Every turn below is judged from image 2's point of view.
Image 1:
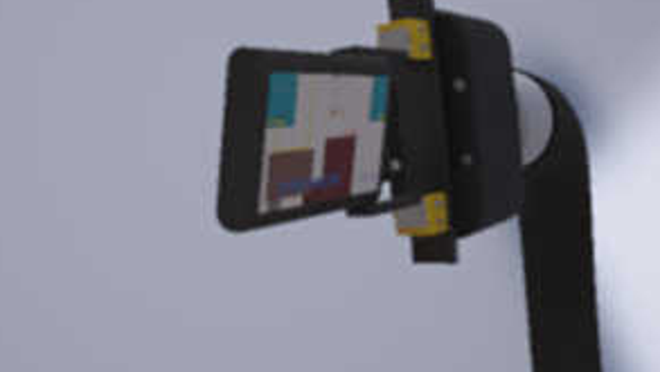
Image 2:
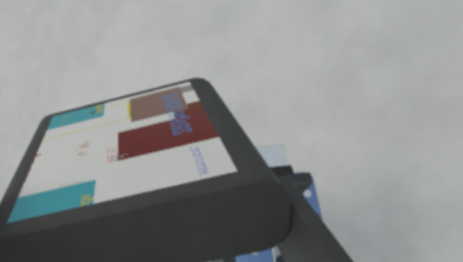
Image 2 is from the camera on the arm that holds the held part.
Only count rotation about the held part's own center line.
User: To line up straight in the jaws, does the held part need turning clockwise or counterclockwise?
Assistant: Clockwise

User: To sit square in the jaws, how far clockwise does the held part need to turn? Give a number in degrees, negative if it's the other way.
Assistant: 13

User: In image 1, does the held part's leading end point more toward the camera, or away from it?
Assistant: Toward
